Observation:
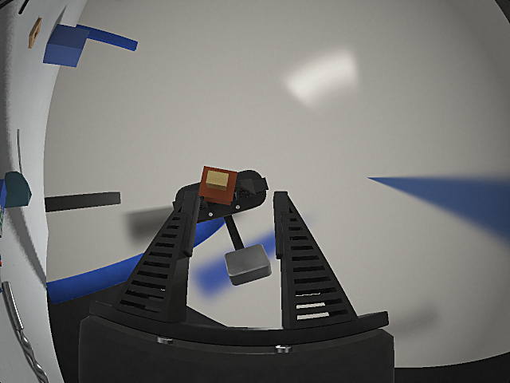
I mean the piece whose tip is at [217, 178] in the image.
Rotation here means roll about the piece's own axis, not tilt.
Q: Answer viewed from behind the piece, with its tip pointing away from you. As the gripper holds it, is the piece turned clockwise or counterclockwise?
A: counterclockwise

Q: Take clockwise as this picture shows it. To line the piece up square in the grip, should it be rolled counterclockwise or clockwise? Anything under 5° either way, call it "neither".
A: counterclockwise

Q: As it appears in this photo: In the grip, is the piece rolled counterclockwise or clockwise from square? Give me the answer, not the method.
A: clockwise

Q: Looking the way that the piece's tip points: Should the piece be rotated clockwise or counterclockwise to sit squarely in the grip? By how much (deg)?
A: 24.6° clockwise
